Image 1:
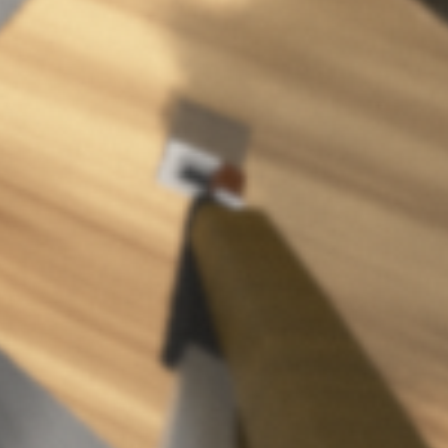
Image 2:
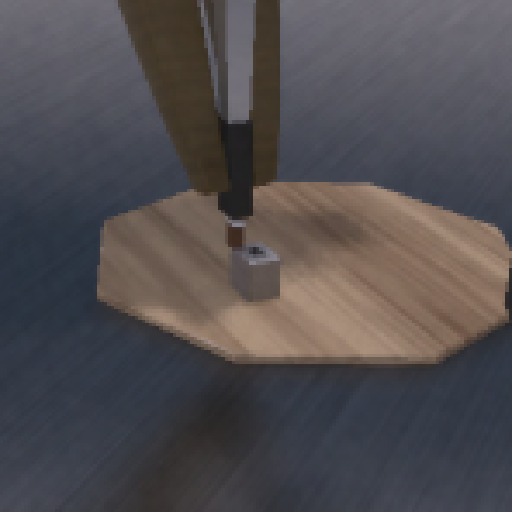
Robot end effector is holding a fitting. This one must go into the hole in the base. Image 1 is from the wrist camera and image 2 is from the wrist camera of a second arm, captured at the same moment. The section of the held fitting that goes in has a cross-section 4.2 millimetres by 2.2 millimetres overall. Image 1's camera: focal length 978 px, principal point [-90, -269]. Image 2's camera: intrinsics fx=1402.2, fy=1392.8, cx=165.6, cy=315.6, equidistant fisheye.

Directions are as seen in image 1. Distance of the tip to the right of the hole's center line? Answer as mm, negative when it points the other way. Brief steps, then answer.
Tip at [231, 172], hole at [197, 179]
Gap along the axis ≈ 0.2 mm
Pushed straight in, it lands at [231, 171]
Its miss has a component of 32.4 px to the right
Scale that way ≈ 8.59 px/mm
Offset = 32.4 / 8.59 = 3.8 mm
Answer: 3.8

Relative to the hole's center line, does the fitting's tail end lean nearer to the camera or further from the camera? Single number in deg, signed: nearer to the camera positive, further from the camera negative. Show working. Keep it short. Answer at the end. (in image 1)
Tip at [231, 172]
30 mm back along its center line: [203, 383]
If it were straight, that would be at [193, 386]
The difference has a component of 6.1 px nearer to the camera
At about 7.2 px/mm, that's 6.1 / 7.2 = 0.8 mm
Its tail end leans asin(0.8 / 30) = 2° that way, so its tip points further from the camera
Answer: 2

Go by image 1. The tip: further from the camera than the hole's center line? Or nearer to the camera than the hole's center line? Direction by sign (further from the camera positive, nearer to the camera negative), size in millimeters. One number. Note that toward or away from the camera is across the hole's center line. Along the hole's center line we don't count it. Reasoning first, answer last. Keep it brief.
Image 1: tip at [231, 172], hole at [197, 179]
Image 2: tip at [234, 246], hole at [256, 251]
Let g be the gap along the axis, d the offset away from image 1's camera, and s the offset to the right in image 1
s ≈ 3.8 mm
In image 1 it looks -2.1 mm out along the axis: 0.68 g + 0.73 d - 0.01 s = -2.1
In image 2 it looks -4.5 mm across the axis (right is positive): 0.83 d - 0.56 s = -4.5
Solving: g = 0.0 mm, d = -2.9 mm
Answer: -2.9

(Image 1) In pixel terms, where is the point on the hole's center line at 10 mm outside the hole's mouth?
[184, 238]

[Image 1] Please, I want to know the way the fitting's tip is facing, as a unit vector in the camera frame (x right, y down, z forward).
[0.38, -0.29, 0.88]

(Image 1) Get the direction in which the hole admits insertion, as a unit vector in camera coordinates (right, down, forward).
[0.41, -0.31, 0.86]

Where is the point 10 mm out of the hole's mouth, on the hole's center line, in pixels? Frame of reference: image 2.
[258, 207]

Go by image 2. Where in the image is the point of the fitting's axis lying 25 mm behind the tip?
[234, 134]

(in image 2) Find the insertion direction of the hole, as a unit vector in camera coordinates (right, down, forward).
[-0.02, 0.90, 0.44]

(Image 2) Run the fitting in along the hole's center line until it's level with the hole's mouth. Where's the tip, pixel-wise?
[234, 247]

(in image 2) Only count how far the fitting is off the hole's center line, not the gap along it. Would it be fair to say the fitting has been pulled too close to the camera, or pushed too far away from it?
pushed

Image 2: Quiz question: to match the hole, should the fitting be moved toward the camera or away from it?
Toward it
